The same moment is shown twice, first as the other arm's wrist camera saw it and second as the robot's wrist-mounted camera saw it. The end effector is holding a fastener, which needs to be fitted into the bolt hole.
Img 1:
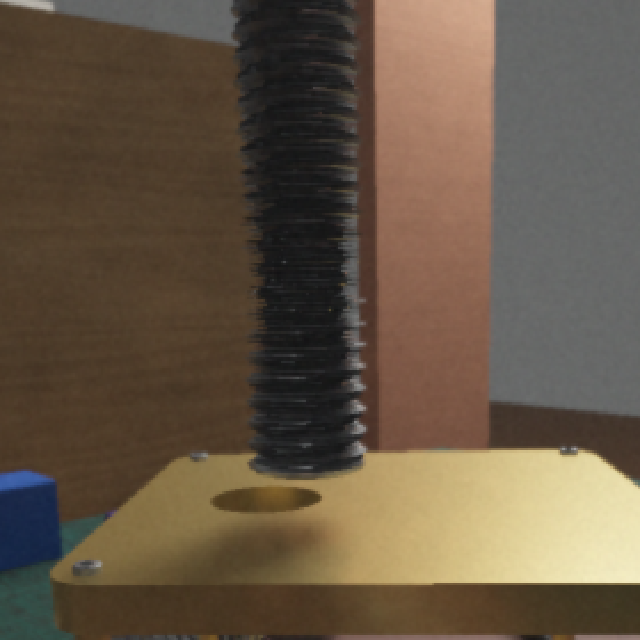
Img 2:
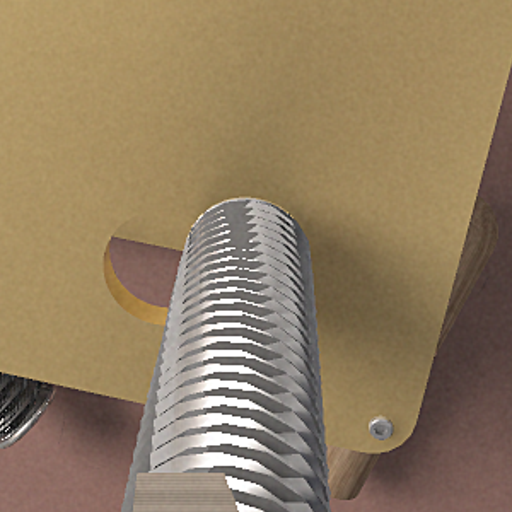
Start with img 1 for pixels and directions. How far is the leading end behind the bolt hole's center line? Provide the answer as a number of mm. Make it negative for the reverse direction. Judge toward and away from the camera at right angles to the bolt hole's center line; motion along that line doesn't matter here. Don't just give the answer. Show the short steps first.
Img 1: leading end at (307, 467), bolt hole at (266, 498)
Img 2: leading end at (246, 254), bolt hole at (163, 268)
Let g be the gap along the axis, d the offset away from img 1's camera, and s the offset to the right in img 1
s ≈ 7.3 mm
In img 1 it looks 4.9 mm out along the axis: 0.97 g + 0.24 d - 0.01 s = 4.9
In img 2 it looks 11.9 mm across the axis (right is positive): -0.98 d - 0.19 s = 11.9
Solving: g = 8.5 mm, d = -13.6 mm
Final answer: -13.6

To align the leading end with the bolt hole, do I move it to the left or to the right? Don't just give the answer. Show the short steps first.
Leading end at (307, 467), bolt hole at (266, 498)
Gap along the axis ≈ 8.4 mm
Pushed straight in, it lands at (308, 516)
Its miss has a component of 41.8 px to the right
Scale that way ≈ 5.7 px/mm
Offset = 41.8 / 5.7 = 7.3 mm
Final answer: left
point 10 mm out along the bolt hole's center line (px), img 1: (264, 445)
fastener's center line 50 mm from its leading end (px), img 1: (299, 152)
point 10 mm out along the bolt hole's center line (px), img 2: (156, 292)
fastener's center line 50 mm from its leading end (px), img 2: (234, 417)
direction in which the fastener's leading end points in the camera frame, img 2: [0.14, -0.24, 0.96]
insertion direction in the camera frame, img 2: [0.15, -0.25, 0.96]
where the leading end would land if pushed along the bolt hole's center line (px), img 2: (248, 235)

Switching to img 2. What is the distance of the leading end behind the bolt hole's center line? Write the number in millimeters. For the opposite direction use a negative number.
-8.6

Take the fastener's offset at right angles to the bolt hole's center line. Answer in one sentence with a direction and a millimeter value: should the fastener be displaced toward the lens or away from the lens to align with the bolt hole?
It should be displaced 8.6 mm away from the lens.
